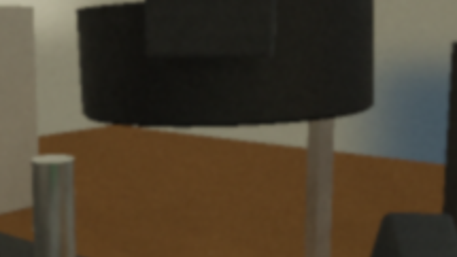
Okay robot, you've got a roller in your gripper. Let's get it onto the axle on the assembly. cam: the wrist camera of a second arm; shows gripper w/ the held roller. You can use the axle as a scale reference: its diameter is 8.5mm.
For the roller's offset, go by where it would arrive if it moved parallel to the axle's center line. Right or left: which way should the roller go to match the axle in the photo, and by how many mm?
Left, 33.8 mm
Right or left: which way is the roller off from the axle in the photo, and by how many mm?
Right, 33.8 mm
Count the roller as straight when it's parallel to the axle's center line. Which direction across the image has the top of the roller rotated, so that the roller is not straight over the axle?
Left
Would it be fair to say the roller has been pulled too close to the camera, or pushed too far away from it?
pulled
